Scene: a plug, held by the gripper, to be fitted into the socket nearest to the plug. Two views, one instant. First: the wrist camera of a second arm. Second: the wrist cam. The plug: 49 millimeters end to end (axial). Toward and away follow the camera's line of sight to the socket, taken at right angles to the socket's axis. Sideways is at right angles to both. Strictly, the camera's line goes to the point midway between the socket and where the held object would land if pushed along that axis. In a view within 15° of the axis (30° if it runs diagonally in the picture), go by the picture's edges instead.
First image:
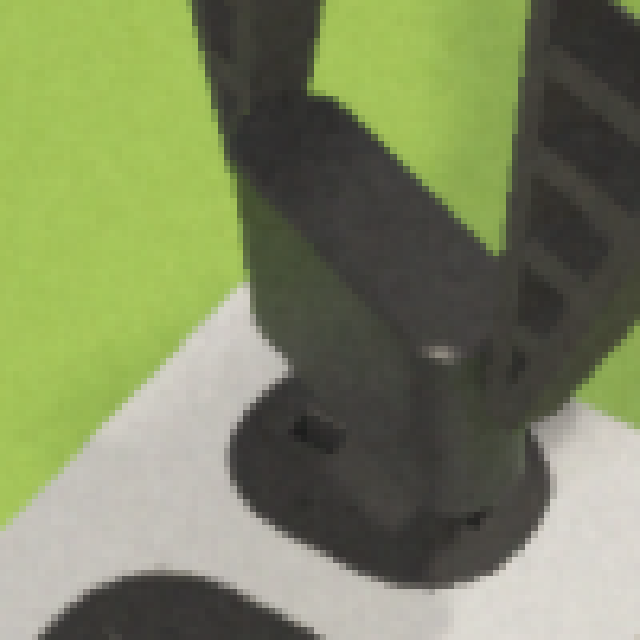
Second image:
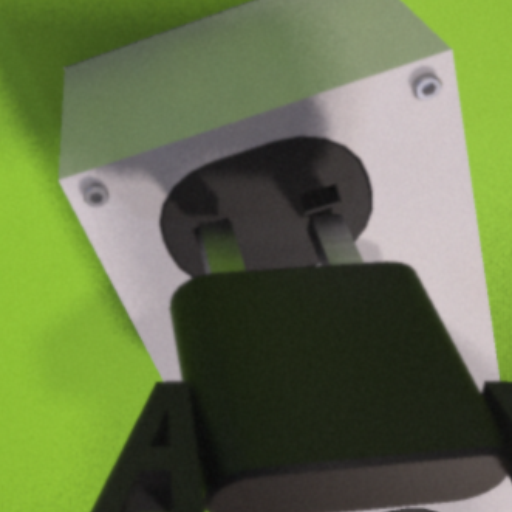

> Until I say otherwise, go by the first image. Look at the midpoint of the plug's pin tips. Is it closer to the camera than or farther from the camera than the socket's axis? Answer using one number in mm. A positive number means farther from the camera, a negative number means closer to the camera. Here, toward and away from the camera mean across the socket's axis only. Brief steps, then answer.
The first image: tip at (389, 459), socket at (390, 467)
The second image: tip at (268, 223), socket at (266, 216)
Let g be the gap along the axis, d the offset away from the first image's camera, and s the offset to the right in the first image
s ≈ -0.1 mm
In the first image it looks 1.0 mm out along the axis: 0.64 g + 0.76 d = 1.0
In the second image it looks 1.5 mm out along the axis: 0.67 g - 0.64 d - 0.37 s = 1.5
Solving: g = 1.9 mm, d = -0.3 mm
Answer: -0.3
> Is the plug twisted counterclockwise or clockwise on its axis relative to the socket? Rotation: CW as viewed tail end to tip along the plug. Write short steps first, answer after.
Across its tip, its midline runs from (377, 467) to (401, 451)
Matched to the socket, that would run from (381, 470) to (397, 448)
So it's rolled about 21° clockwise
Answer: Clockwise
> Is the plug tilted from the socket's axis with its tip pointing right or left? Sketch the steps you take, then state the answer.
Tip at (389, 459)
30 mm back along its center line: (380, 319)
If it were straight, that would be at (398, 297)
The difference has a component of 17.2 px left
At about 8.4 px/mm, that's 17.2 / 8.4 = 2.0 mm
Its tail end leans asin(2.0 / 30) = 4° that way, so its tip points right
Answer: Right
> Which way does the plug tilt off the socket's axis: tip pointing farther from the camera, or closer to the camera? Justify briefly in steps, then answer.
If it were straight, the plug would be seen about 40° from end-on
It's seen about 34° from end-on
Its tail end leans 40 - 34 = 6° closer to the camera, so its tip points farther from the camera
Answer: Farther
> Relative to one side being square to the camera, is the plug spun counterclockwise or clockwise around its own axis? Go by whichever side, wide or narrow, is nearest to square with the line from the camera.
Counterclockwise
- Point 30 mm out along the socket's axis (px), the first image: (399, 306)
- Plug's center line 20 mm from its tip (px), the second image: (299, 310)
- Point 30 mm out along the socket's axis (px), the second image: (308, 338)
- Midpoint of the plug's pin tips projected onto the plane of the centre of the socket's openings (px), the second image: (266, 217)
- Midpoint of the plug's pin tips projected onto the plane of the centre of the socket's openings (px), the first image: (388, 468)
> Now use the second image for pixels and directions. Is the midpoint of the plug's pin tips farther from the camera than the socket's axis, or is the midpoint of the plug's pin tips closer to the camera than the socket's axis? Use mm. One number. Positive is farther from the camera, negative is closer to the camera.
0.3
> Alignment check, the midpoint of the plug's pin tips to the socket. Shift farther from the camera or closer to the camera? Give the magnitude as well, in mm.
0.3 mm closer
